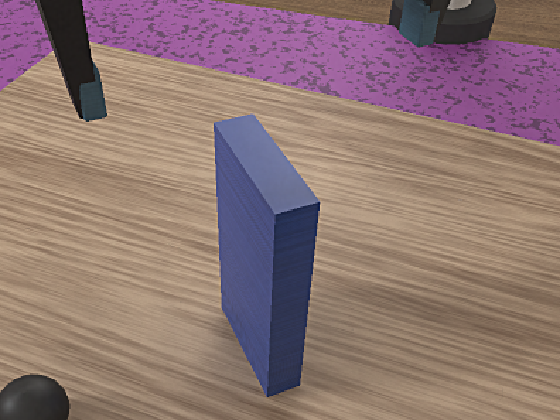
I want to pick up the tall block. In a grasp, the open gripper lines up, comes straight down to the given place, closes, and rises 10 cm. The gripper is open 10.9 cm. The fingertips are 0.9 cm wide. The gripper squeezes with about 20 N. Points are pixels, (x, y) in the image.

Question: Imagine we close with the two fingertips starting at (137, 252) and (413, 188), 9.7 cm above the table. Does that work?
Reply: Yes.
